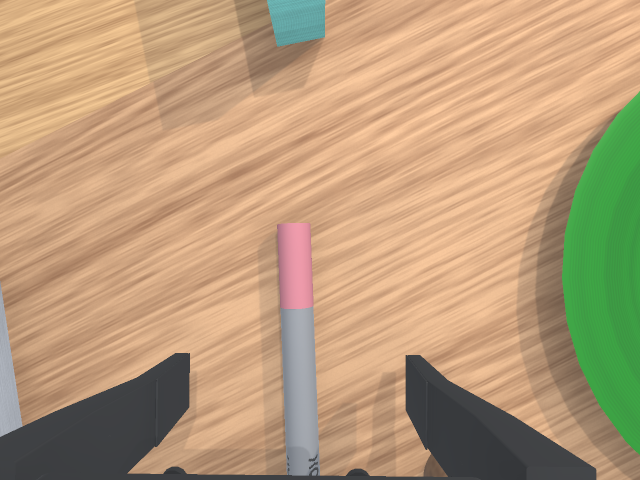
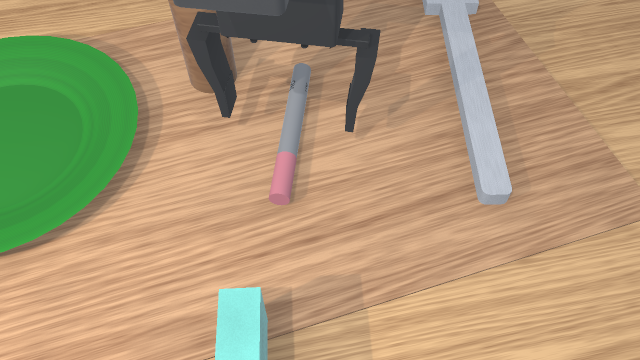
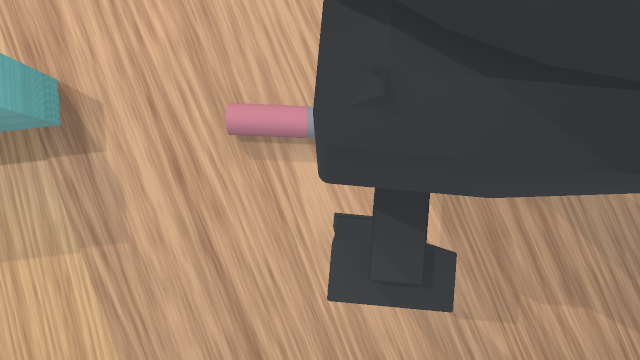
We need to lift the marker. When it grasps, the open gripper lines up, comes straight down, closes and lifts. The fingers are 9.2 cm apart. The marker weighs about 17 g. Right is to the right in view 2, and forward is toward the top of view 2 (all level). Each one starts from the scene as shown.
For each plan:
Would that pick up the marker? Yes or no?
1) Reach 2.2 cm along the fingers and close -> Yes
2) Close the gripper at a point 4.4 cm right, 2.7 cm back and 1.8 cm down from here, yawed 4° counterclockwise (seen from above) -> No
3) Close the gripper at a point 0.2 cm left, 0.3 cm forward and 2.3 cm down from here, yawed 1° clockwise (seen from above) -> Yes
